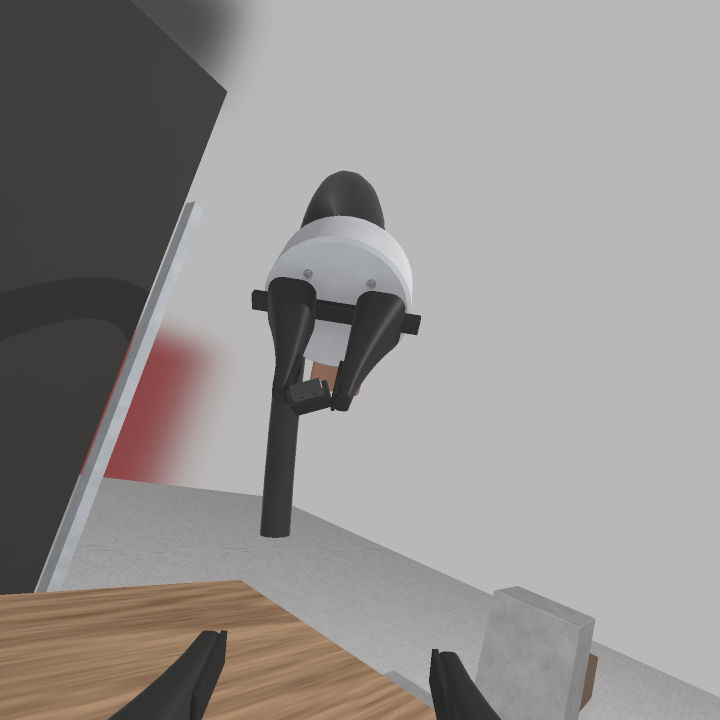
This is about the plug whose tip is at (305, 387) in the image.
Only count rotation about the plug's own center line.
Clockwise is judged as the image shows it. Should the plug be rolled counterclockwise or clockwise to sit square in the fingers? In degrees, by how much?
clockwise, 24.5 degrees
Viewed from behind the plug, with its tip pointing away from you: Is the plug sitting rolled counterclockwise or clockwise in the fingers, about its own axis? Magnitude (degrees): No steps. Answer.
clockwise, 24.5 degrees
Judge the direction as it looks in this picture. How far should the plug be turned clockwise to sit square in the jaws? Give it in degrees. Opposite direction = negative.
+24.5
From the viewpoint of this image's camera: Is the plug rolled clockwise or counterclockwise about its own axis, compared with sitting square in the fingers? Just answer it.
counterclockwise
